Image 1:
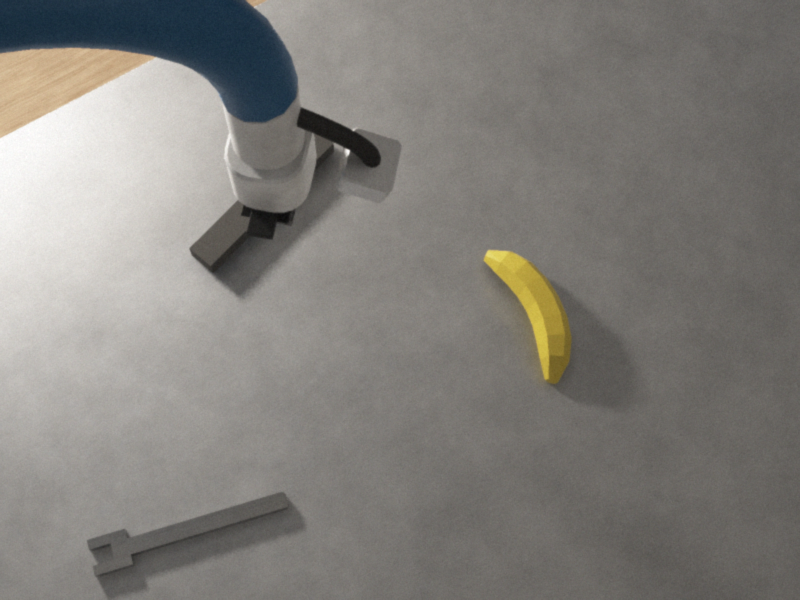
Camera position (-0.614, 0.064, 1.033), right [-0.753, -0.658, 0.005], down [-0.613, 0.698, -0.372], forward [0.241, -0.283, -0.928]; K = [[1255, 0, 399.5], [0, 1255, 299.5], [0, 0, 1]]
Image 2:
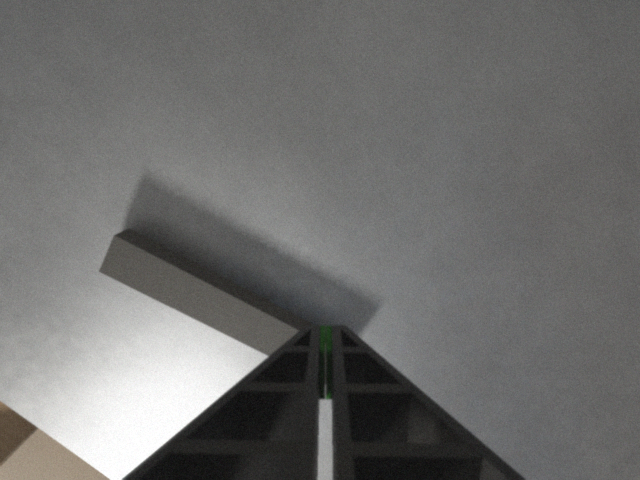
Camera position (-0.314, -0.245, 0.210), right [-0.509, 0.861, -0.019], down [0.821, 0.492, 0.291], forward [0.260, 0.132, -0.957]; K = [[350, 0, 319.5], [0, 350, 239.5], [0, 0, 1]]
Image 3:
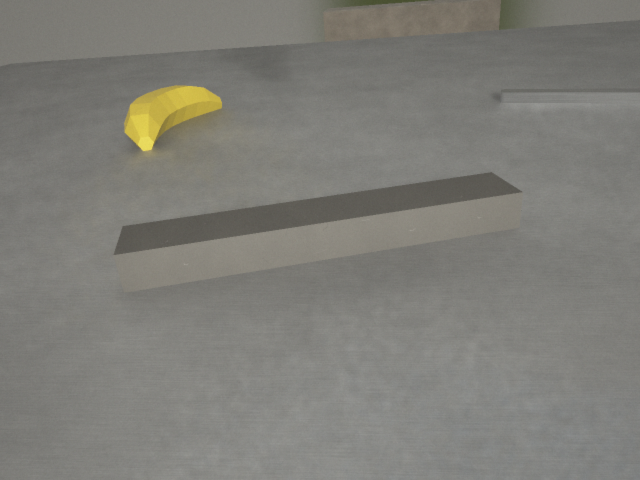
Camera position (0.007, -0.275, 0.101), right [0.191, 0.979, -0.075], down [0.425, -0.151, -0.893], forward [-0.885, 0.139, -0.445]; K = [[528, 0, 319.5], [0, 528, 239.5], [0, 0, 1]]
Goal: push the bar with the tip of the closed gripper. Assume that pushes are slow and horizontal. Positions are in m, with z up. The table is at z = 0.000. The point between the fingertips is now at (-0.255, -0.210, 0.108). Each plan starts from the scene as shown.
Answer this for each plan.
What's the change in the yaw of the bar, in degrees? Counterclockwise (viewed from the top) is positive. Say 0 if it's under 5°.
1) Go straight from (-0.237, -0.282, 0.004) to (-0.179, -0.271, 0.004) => 24
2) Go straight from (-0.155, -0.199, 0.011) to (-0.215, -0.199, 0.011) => 30
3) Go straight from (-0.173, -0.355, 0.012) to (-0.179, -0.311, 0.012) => 0
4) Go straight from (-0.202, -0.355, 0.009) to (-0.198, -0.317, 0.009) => 0
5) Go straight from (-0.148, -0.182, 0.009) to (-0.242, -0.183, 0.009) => 41
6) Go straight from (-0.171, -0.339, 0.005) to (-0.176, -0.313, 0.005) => 0
